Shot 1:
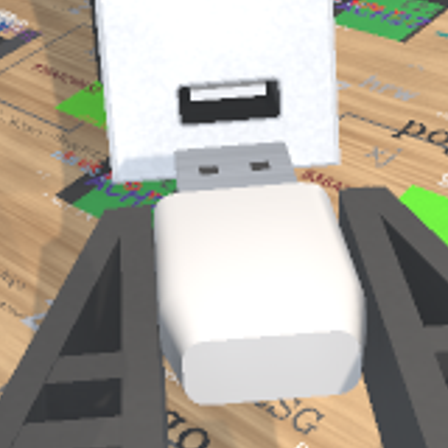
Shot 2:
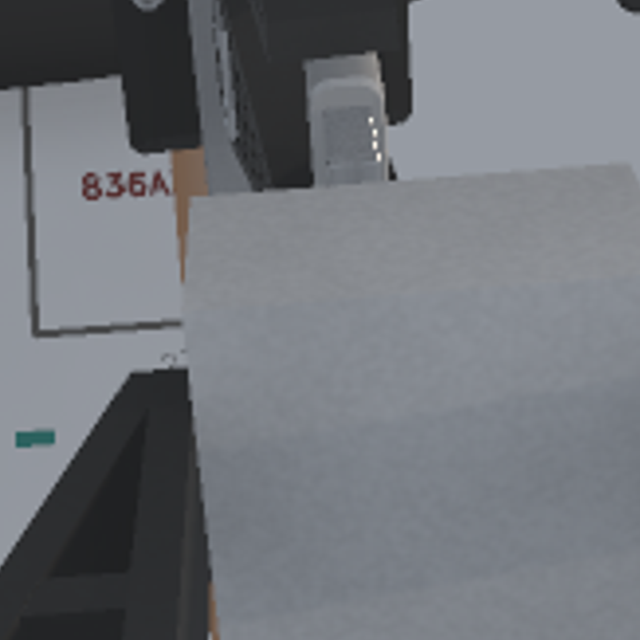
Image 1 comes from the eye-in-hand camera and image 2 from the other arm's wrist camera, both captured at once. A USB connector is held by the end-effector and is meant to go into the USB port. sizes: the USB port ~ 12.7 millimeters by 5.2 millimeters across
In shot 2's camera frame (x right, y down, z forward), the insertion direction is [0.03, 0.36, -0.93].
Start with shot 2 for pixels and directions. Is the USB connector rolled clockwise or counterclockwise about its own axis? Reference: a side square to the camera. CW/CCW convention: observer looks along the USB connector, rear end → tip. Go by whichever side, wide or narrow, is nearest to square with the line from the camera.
counterclockwise
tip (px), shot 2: x=358, y=226
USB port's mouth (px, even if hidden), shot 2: x=349, y=347
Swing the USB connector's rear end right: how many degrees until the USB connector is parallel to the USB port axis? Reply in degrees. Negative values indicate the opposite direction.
0
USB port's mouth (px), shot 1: x=229, y=102
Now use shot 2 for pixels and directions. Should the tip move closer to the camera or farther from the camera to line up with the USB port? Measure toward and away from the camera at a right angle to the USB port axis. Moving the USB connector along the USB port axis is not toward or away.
closer
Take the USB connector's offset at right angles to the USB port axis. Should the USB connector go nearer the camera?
Yes
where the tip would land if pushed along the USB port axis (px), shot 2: x=375, y=363
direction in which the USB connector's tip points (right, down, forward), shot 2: [0.03, 0.36, -0.93]
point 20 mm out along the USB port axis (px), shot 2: x=336, y=217
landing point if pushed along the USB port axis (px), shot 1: x=216, y=89
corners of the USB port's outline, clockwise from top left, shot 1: x=177, y=87, x=278, y=78, x=280, y=116, x=180, y=125
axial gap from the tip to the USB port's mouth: 21 mm
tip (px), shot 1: x=230, y=163
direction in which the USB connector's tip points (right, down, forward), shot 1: [-0.01, -0.26, 0.97]
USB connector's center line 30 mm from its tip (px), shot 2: x=341, y=87
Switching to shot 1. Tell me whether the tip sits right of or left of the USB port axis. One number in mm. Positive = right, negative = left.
-1
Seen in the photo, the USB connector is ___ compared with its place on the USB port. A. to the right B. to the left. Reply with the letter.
B
